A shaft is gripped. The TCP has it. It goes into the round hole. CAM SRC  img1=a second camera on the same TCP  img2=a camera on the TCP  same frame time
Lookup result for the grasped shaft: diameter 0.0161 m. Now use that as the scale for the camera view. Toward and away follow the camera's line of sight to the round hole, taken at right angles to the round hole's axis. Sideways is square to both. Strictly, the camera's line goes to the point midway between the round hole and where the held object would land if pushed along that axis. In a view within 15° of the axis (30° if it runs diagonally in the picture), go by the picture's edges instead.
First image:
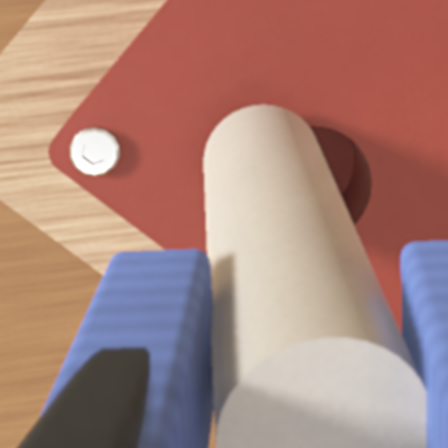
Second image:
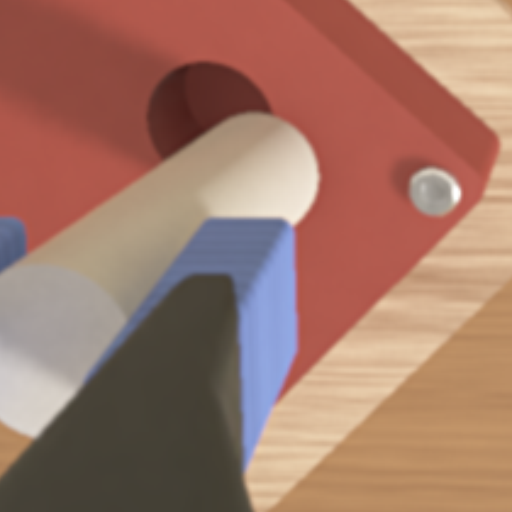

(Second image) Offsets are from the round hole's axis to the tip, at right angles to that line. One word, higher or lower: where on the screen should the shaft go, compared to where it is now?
higher
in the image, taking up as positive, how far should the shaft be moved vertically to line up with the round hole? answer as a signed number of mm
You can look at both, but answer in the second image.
+5 mm
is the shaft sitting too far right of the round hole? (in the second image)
yes
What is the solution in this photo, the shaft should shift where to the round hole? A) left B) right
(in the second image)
A
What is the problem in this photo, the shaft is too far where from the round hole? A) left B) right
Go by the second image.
B
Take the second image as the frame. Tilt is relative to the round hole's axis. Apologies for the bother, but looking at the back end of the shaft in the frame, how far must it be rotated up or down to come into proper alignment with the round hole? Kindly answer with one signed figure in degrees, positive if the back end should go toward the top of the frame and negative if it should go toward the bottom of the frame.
-6°
